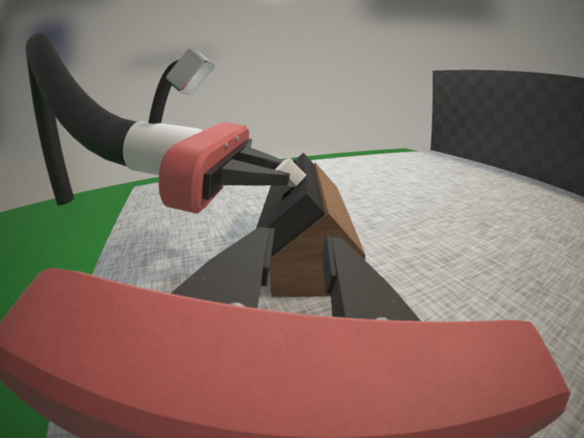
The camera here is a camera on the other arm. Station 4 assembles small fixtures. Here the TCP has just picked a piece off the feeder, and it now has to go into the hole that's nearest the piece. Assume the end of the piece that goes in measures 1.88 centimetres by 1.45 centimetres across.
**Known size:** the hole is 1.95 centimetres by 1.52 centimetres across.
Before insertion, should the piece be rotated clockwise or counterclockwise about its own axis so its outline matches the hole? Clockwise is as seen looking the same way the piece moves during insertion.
clockwise
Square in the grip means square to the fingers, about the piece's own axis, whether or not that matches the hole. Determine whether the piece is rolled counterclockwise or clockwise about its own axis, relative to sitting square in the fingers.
counterclockwise
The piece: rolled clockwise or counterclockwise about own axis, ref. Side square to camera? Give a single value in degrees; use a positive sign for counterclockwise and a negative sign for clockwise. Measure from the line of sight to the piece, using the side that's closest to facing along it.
15
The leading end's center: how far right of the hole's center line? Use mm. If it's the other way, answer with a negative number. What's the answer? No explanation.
14.8
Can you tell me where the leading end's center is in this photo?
(297, 181)
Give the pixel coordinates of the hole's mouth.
(287, 193)
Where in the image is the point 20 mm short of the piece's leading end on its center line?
(282, 166)
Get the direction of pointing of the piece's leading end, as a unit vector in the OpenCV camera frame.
[0.69, 0.66, 0.28]
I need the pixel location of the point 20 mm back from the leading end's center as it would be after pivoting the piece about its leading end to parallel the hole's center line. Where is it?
(283, 165)
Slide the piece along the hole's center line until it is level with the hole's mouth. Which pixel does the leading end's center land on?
(299, 182)
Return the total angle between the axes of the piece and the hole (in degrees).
2°
